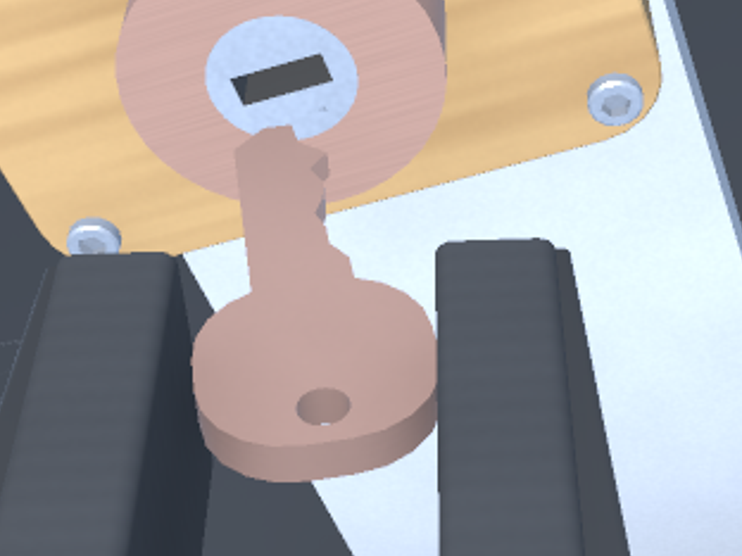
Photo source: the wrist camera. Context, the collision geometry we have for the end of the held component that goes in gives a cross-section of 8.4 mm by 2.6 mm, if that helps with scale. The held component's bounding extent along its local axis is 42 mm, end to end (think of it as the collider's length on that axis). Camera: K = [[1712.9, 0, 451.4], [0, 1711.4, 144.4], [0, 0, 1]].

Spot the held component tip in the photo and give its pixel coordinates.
x=278, y=138
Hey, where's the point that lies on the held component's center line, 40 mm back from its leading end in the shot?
x=327, y=438
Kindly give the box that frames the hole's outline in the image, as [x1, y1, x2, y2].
[229, 52, 333, 106]
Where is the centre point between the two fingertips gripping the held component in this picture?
x=318, y=359
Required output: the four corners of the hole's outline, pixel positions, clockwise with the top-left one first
x=229, y=78, x=320, y=52, x=333, y=80, x=243, y=106
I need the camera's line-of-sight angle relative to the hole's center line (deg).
35°
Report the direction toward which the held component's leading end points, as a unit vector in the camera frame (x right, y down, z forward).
[-0.17, -0.55, 0.82]
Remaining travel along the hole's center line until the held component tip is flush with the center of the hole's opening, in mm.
6.8 mm
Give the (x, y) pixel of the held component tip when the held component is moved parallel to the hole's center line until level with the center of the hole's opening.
x=283, y=94
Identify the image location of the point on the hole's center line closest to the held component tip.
x=276, y=122
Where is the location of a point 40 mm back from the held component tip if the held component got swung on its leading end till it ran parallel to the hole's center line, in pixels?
x=242, y=467
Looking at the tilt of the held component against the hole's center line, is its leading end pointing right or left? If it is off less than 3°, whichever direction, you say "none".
left
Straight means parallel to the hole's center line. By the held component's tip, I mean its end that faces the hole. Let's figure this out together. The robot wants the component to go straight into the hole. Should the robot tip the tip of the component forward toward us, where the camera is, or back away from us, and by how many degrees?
Forward toward us, 5 degrees.
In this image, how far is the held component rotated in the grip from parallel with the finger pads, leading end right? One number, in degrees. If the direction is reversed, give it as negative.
-9
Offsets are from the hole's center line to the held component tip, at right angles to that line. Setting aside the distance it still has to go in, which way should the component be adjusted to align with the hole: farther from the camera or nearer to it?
Nearer
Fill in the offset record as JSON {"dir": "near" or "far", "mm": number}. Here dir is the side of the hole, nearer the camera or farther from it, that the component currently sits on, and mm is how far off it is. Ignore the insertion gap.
{"dir": "far", "mm": 1.7}
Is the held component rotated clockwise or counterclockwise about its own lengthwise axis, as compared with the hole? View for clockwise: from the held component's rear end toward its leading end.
clockwise
